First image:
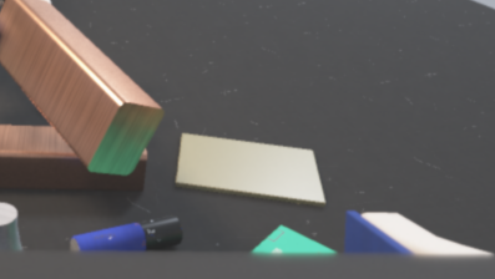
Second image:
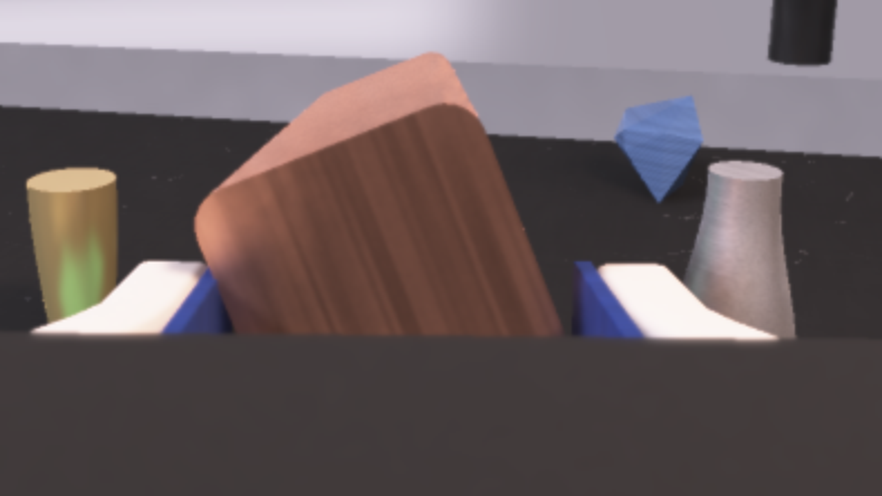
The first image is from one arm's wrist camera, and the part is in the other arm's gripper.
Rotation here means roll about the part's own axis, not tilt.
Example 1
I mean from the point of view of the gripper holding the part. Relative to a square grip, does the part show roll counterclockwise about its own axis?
Yes

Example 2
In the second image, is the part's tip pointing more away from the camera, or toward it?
Away
